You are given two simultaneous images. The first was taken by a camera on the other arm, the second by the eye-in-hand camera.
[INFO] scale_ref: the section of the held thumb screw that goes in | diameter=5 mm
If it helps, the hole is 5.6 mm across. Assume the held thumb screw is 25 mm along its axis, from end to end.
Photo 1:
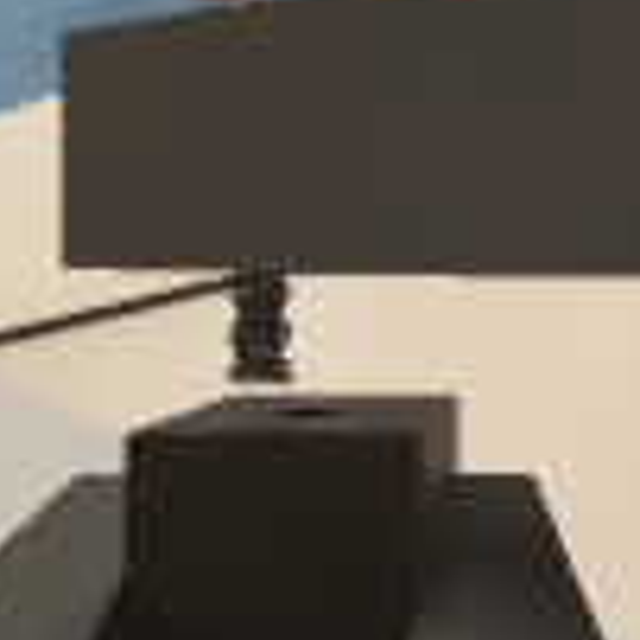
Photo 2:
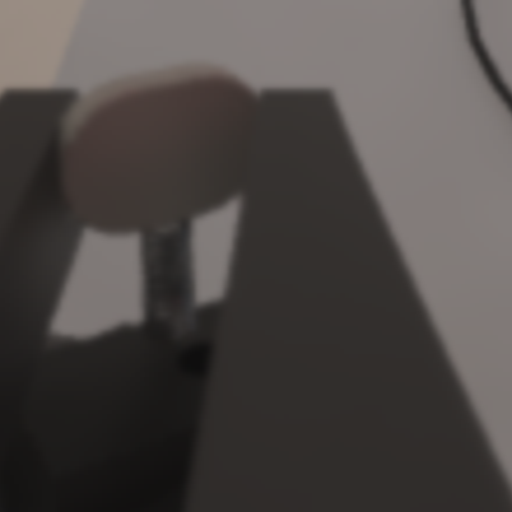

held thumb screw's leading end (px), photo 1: x=259, y=382
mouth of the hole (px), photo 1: x=311, y=412
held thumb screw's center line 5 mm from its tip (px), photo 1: x=260, y=307
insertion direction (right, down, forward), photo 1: [0.00, 1.00, -0.03]
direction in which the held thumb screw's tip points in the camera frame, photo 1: [0.00, 1.00, -0.03]
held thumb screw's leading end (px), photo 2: x=170, y=328
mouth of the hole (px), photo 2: x=206, y=358
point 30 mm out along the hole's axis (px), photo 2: x=196, y=54
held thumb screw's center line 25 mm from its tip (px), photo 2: x=159, y=77
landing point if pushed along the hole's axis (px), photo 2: x=170, y=348
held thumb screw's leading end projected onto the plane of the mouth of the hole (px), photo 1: x=259, y=414
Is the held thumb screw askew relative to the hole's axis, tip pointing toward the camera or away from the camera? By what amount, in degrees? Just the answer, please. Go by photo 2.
0 degrees
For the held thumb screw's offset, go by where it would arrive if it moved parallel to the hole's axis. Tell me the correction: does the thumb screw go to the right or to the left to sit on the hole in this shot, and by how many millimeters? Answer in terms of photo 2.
To the right, 3 millimeters
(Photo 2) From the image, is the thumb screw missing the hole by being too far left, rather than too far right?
Yes
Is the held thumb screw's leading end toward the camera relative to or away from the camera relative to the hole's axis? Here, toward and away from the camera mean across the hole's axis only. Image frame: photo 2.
away
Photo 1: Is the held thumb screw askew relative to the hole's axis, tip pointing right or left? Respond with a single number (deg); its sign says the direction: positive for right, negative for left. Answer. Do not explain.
0
